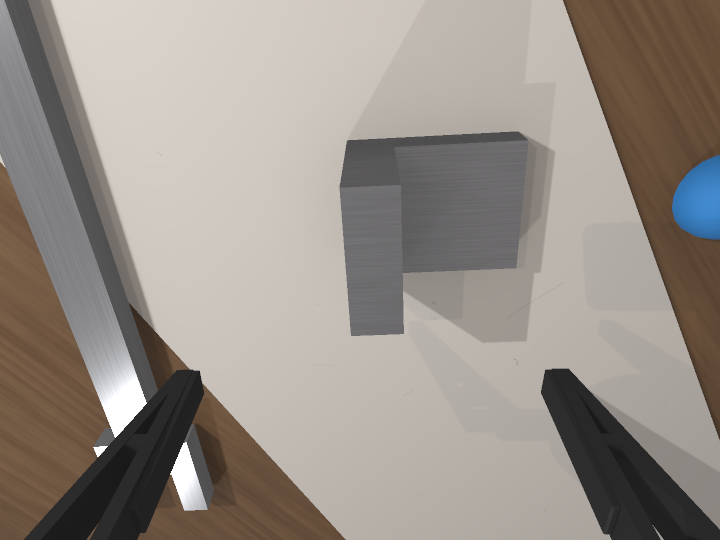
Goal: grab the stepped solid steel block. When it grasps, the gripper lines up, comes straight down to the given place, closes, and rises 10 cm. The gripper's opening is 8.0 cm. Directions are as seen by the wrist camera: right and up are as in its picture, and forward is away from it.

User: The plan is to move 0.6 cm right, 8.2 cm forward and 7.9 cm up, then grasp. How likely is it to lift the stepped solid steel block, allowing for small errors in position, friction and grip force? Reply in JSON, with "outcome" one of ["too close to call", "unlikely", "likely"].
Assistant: {"outcome": "unlikely"}

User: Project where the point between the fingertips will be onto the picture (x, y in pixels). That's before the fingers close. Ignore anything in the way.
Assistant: [382, 137]

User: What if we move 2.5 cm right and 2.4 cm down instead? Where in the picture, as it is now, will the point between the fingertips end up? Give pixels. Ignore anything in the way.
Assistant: [478, 481]

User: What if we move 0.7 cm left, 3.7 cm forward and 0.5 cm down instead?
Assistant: [347, 372]

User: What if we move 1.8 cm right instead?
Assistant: [446, 380]

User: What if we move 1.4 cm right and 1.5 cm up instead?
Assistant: [430, 316]

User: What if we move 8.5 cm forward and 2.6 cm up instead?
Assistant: [366, 271]

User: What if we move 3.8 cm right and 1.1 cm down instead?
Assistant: [534, 427]

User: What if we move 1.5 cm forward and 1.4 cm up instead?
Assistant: [370, 315]

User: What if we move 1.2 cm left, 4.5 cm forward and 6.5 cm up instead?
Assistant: [330, 149]
